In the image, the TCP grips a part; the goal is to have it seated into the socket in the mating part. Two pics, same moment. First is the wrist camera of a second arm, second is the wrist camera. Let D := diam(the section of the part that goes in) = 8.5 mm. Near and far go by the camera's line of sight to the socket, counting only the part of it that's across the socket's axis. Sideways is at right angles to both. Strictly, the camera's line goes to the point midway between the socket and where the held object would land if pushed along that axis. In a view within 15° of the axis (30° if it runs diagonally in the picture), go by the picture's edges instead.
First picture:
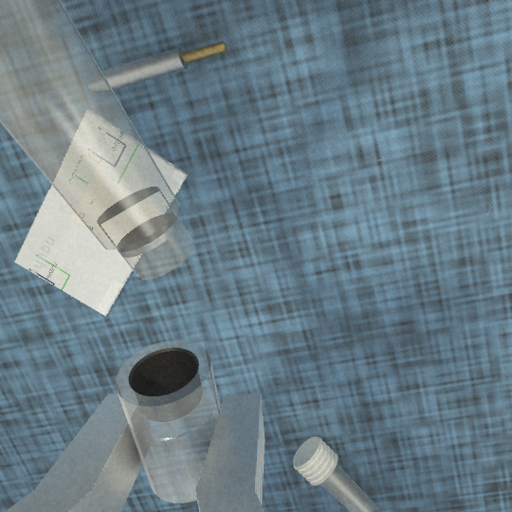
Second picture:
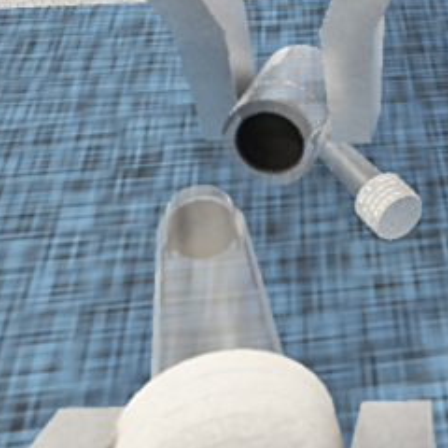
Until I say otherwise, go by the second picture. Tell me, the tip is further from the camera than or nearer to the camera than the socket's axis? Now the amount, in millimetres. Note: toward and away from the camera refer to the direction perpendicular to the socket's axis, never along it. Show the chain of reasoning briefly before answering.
The second picture: tip at (200, 212), socket at (269, 143)
The first picture: tip at (167, 260), socket at (164, 370)
Let g be the gap along the axis, d the offset away from the second picture's camera, and s the offset to the right in the second picture
s ≈ -3.1 mm
In the second picture it looks 12.2 mm out along the axis: 0.5 g + 0.87 d + 0.02 s = 12.2
In the first picture it looks 14.0 mm out along the axis: 0.75 g + 0.33 d + 0.57 s = 14.0
Solving: g = 19.8 mm, d = 2.7 mm
Answer: Further, 2.7 mm
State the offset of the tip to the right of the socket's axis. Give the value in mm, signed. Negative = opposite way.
-3.1
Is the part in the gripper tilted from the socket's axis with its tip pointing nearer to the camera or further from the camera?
Further
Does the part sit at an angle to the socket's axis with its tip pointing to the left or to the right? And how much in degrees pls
Left, 17 deg
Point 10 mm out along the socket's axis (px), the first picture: (150, 319)
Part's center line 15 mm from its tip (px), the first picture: (98, 162)
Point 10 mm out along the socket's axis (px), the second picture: (251, 174)
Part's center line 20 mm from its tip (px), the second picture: (209, 292)
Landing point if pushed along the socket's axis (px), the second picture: (242, 146)
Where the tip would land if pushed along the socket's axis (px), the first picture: (192, 367)
